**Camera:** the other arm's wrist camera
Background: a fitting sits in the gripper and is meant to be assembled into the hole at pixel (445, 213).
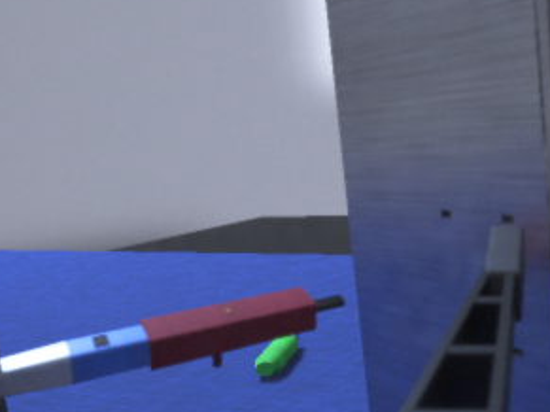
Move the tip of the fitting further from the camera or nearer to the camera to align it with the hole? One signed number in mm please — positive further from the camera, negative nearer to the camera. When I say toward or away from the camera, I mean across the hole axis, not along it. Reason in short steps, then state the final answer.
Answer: Tip at [342, 300], hole at [445, 213]
Gap along the axis ≈ 24.1 mm
Pushed straight in, it lands at [420, 278]
Its miss has a component of 38.7 px further from the camera
Scale that way ≈ 2.22 px/mm
Offset = 38.7 / 2.22 = 17.4 mm
=> -17.4
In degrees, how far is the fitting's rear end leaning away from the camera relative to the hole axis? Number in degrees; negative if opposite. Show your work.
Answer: If it were straight, the fitting would be seen about 62° from end-on
It's seen about 68° from end-on
Its rear end leans 68 - 62 = 6° further from the camera, so its tip points nearer to the camera
=> 6
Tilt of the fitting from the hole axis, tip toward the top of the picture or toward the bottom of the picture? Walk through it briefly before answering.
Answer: Tip at [342, 300]
50 mm back along its center line: [106, 354]
If it were straight, that would be at [112, 363]
The difference has a component of 9.3 px toward the top of the picture
At about 5.04 px/mm, that's 9.3 / 5.04 = 1.8 mm
Its rear end leans asin(1.8 / 50) = 2° that way, so its tip points toward the bottom of the picture
=> Down
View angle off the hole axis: 53 deg
